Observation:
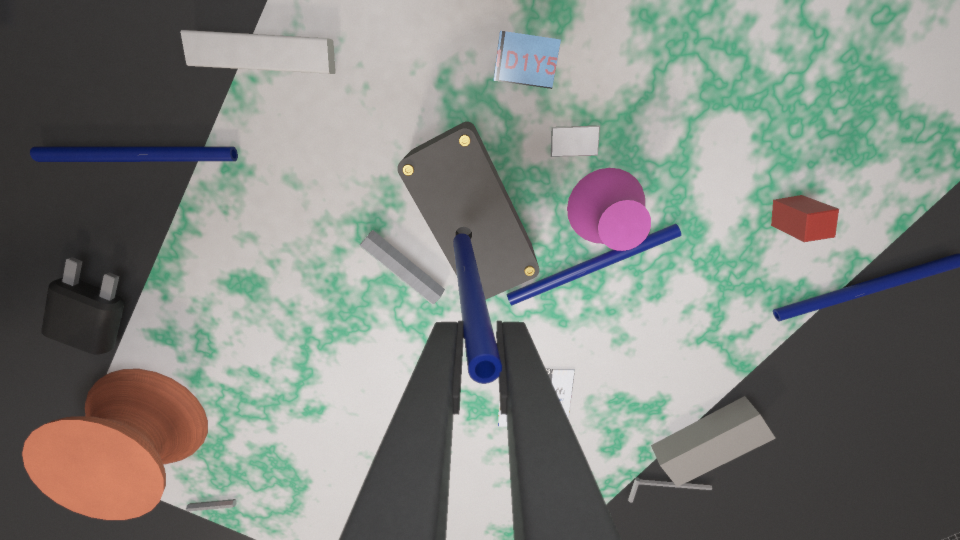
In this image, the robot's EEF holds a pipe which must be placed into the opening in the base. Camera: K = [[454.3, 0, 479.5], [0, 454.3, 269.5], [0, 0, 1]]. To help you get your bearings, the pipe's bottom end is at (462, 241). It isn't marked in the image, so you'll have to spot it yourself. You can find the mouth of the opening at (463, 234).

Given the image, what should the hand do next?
Tilt the pipe's tail end 5° to the left and 4° further from the camera, pivoting on its tip. Move the pipe 5.1 mm further from the camera. Then slide it straight in.
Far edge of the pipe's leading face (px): (461, 250)
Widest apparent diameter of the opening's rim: 17 px
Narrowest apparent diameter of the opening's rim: 16 px
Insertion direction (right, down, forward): [0.00, -0.39, 0.92]
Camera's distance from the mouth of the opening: 24.1 cm
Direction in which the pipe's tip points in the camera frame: [-0.09, -0.34, 0.94]
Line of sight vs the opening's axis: 19°
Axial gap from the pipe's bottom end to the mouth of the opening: 25.9 mm
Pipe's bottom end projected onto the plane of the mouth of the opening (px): (463, 225)
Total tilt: 6°
